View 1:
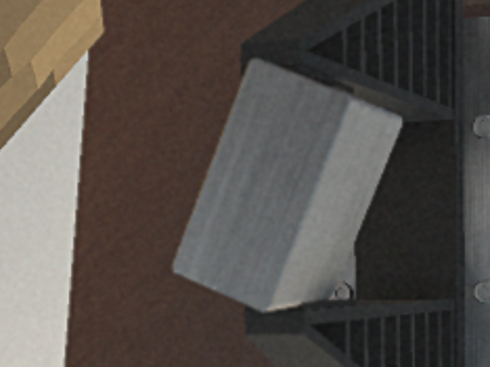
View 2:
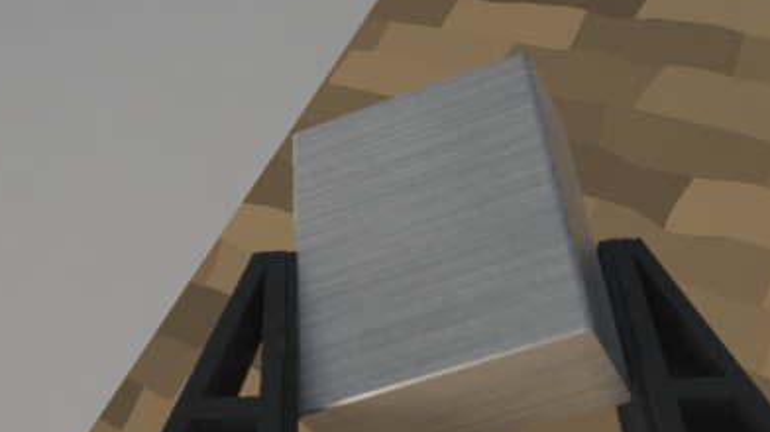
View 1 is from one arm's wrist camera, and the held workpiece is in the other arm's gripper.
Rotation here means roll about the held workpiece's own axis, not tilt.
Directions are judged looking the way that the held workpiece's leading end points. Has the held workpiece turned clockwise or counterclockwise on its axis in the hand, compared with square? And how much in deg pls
24° counterclockwise
